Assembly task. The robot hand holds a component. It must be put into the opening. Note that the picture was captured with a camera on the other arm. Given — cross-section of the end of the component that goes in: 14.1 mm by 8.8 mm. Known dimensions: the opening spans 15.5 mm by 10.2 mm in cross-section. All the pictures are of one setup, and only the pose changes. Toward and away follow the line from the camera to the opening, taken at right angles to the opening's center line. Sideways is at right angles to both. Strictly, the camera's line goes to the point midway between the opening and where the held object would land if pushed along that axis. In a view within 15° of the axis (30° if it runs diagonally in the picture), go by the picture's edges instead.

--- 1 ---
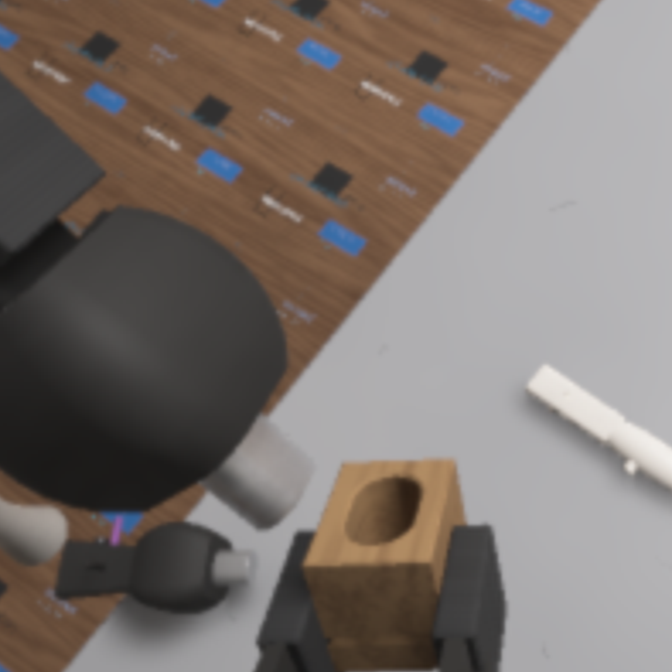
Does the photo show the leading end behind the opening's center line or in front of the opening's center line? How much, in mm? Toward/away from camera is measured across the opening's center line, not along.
5.6 mm behind

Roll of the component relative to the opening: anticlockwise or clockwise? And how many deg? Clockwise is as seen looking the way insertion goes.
7° clockwise

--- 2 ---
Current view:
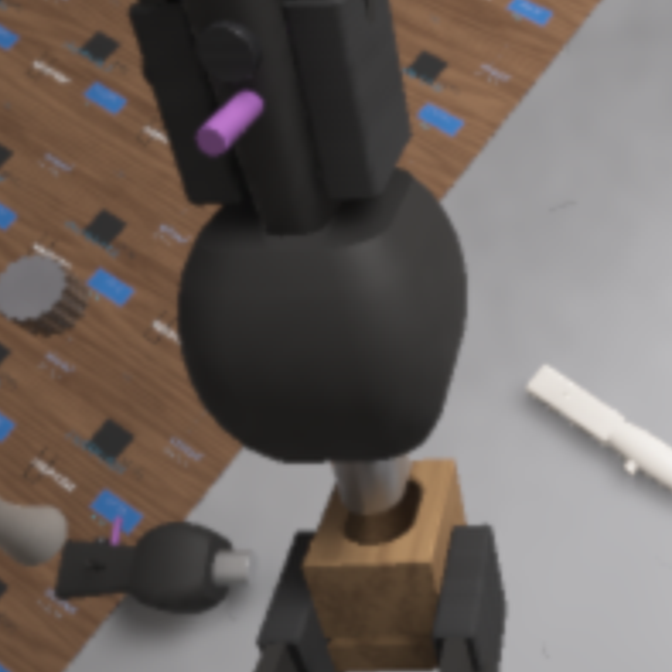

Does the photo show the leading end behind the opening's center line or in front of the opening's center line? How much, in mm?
0.0 mm

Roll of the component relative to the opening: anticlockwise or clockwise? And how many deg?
0°

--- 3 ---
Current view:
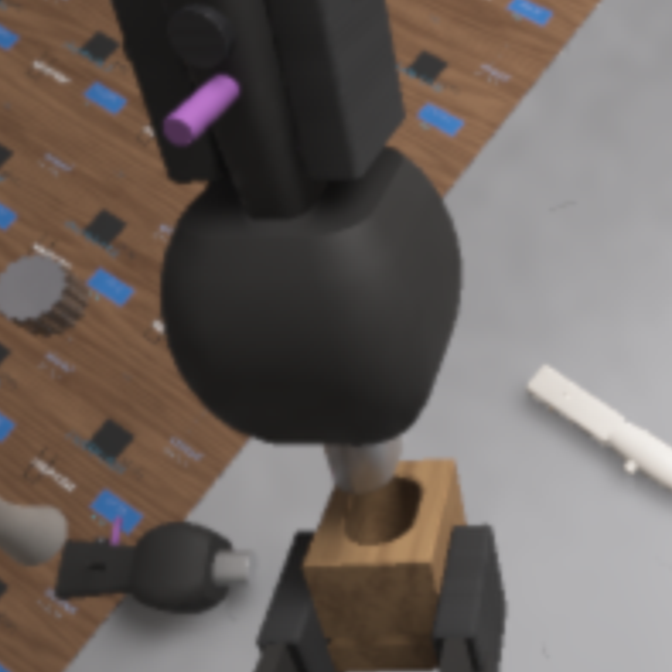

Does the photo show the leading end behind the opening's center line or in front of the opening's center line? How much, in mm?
1.9 mm behind

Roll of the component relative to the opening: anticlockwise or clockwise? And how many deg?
3° clockwise

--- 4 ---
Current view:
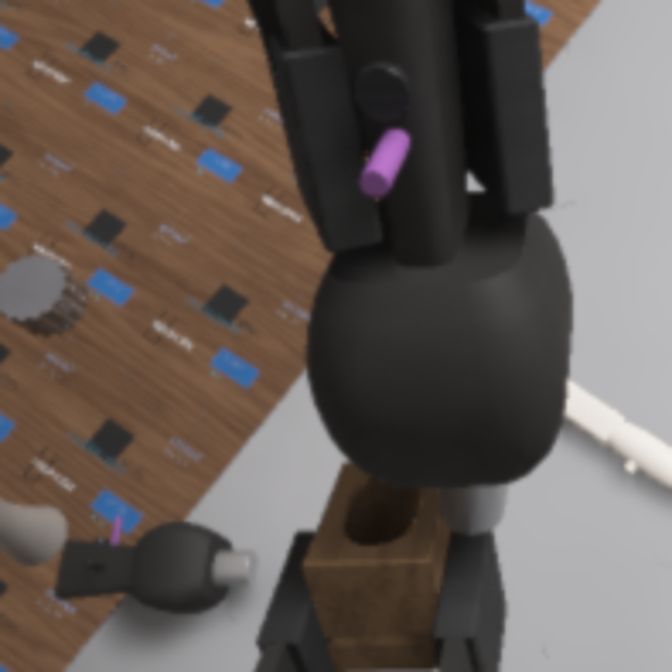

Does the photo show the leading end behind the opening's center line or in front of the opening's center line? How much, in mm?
4.8 mm in front

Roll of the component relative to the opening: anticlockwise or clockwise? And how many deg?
0°

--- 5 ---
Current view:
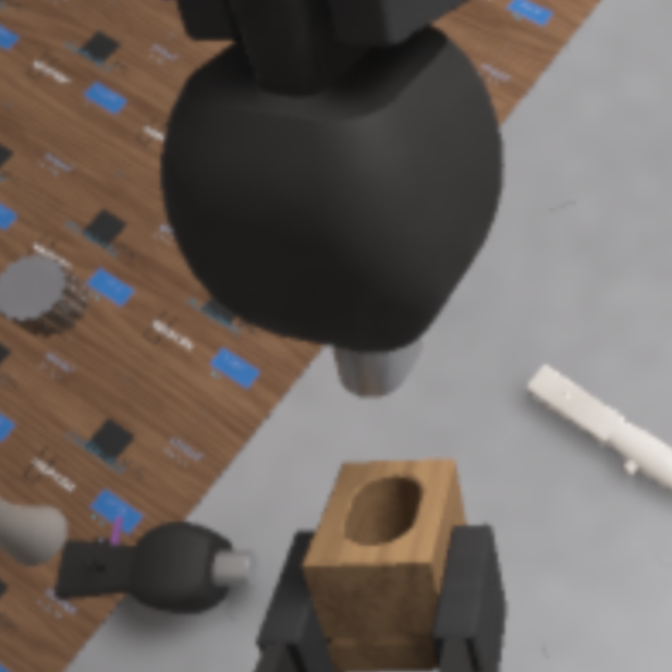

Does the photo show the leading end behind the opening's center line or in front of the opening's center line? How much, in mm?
1.5 mm behind

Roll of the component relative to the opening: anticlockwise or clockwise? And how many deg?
15° clockwise

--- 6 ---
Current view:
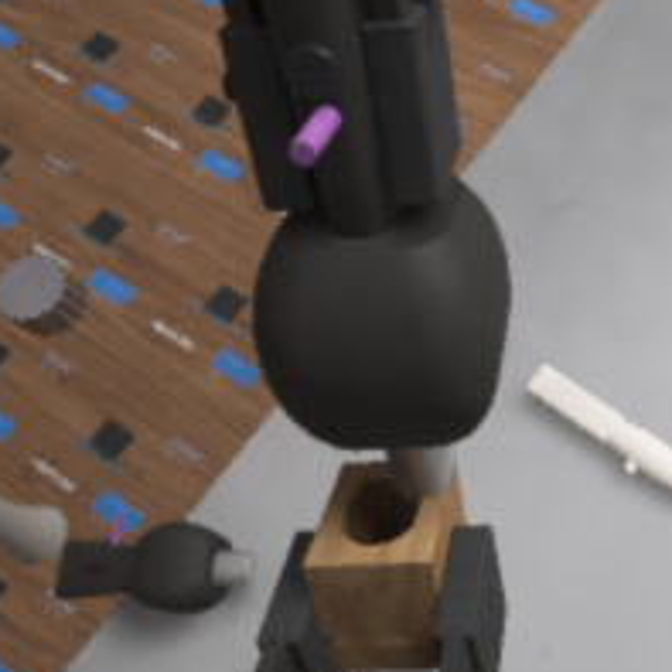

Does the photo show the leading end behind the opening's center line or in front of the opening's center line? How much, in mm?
6.1 mm behind

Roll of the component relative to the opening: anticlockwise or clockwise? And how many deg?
1° anticlockwise

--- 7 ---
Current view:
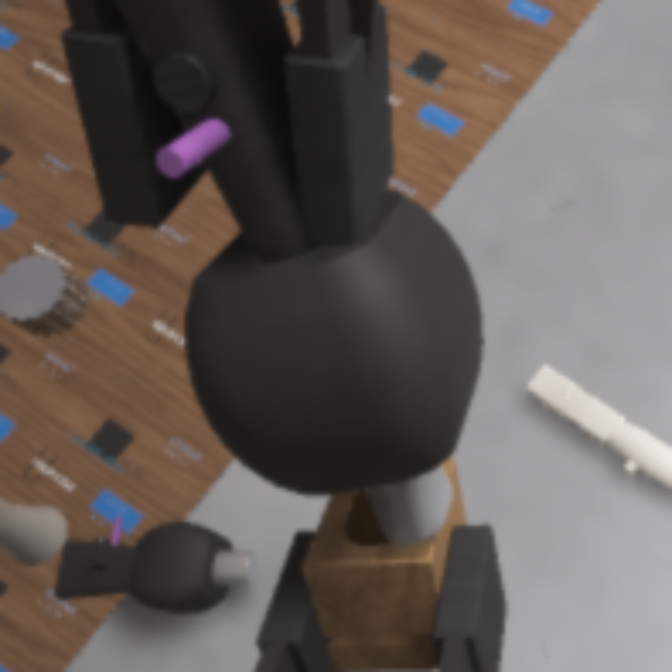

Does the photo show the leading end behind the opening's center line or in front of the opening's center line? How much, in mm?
6.2 mm in front

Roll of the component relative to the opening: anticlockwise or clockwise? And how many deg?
1° clockwise

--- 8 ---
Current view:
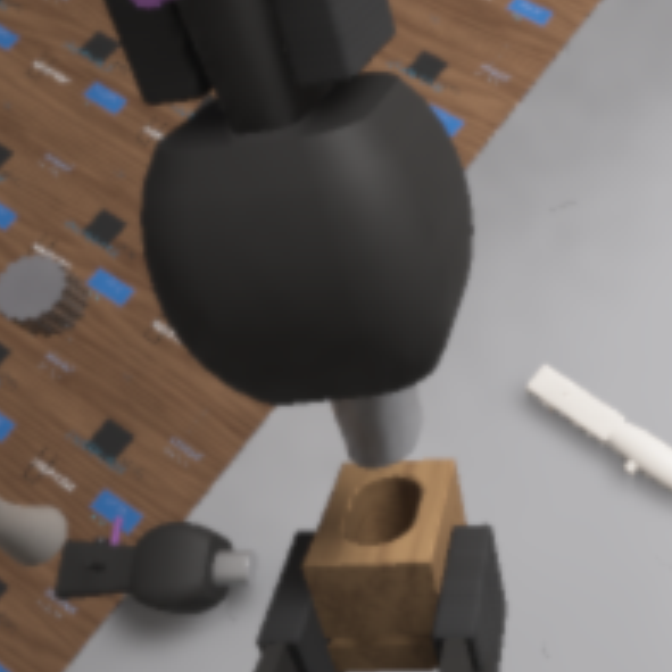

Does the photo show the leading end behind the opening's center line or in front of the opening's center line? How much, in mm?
9.0 mm in front

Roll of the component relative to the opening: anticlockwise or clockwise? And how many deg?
0°
